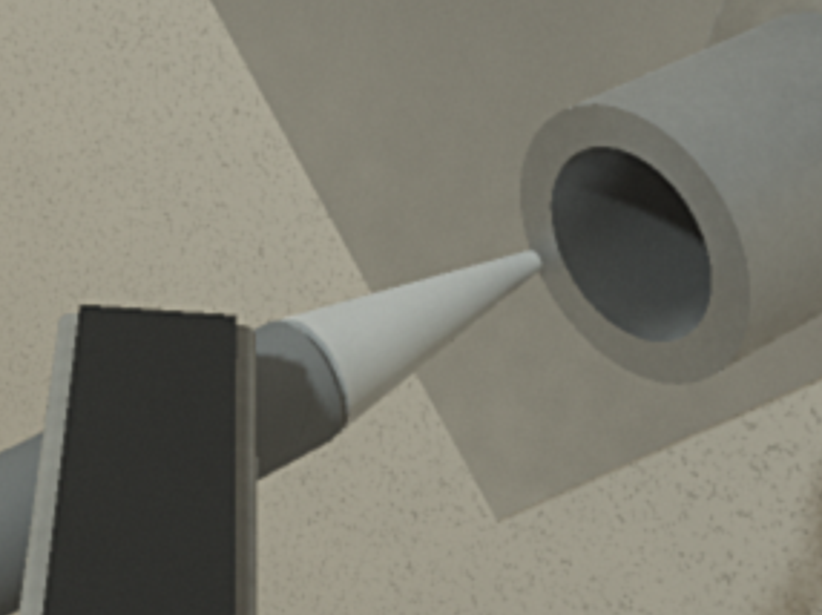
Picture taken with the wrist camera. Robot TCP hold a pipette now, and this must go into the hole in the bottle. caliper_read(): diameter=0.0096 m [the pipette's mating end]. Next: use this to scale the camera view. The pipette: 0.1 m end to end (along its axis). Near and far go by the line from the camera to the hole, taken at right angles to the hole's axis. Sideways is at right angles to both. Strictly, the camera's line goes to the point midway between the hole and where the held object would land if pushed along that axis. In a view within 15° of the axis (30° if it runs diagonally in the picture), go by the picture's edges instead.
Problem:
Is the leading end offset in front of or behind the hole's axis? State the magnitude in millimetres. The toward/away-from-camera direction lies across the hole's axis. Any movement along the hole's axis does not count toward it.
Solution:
Behind, 11 mm
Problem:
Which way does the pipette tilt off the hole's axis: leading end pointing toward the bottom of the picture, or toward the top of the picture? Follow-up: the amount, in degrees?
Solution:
Up, 1°
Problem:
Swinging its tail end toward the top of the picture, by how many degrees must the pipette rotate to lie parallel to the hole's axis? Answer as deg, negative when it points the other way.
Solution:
+1
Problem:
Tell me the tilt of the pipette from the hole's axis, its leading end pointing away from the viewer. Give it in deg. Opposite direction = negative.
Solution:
+1
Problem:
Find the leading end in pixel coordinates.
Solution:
[533, 261]
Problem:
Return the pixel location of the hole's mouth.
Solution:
[627, 244]
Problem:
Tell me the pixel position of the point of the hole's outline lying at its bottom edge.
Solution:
[679, 338]
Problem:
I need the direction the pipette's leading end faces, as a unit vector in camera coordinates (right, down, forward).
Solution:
[0.82, -0.27, 0.51]
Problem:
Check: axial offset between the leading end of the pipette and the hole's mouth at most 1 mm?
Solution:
Yes
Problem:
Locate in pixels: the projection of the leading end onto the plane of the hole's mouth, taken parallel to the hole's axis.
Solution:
[534, 260]
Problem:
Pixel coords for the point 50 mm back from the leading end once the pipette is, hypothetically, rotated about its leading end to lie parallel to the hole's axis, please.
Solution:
[23, 507]
